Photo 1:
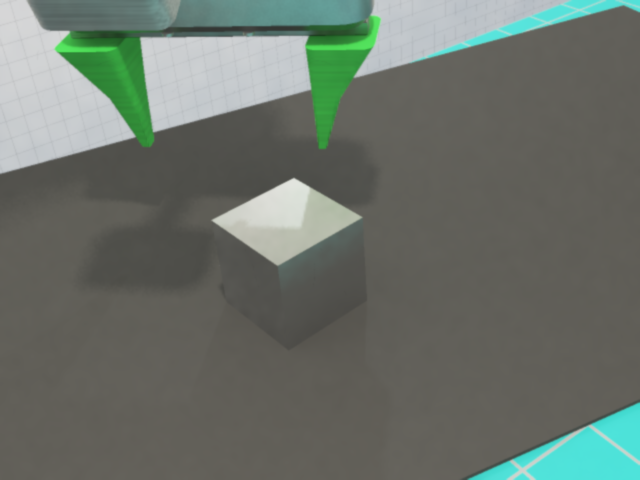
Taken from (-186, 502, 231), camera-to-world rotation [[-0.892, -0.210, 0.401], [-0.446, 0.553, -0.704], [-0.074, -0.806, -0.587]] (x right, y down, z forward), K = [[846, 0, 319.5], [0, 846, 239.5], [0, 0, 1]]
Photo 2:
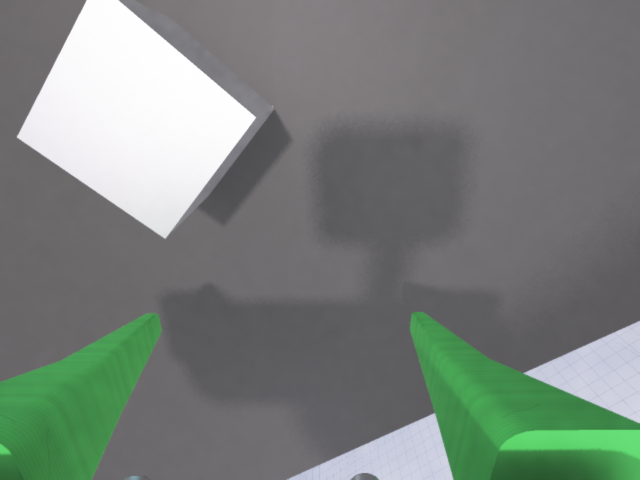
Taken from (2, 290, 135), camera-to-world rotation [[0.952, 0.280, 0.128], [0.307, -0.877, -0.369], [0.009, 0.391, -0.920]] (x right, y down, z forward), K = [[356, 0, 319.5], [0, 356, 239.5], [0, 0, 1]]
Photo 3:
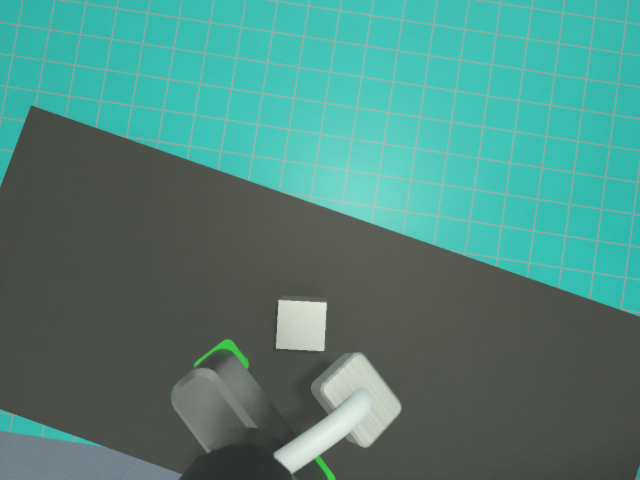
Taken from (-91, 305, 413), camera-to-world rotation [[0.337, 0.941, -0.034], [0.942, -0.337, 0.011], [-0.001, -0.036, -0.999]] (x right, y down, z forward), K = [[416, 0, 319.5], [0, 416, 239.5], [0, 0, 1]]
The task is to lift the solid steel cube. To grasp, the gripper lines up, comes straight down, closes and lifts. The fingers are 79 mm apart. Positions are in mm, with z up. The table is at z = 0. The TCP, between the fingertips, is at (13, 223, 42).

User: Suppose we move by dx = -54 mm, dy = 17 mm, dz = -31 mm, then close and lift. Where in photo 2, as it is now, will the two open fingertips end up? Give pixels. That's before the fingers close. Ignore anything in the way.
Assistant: (48, 194) and (269, 194)

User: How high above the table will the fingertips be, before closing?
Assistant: 11 mm

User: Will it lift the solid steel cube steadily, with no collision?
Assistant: No

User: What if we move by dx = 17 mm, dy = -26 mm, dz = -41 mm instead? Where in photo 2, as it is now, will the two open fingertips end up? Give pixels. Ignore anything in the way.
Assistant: (227, 322) and (401, 321)

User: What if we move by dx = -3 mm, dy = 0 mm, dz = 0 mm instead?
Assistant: (149, 319) and (401, 318)
